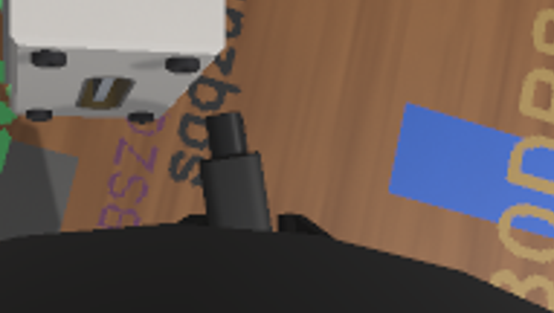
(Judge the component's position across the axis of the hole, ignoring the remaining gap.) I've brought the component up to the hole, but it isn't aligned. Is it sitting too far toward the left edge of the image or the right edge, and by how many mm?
The right edge, 22.4 mm
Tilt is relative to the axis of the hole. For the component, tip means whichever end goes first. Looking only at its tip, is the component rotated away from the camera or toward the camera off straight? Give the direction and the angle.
Toward the camera, 6°
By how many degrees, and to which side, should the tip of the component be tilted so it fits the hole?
8° to the right
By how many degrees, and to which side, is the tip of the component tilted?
8° to the left
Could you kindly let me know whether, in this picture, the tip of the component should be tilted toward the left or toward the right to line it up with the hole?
The tip should be tilted toward the right.
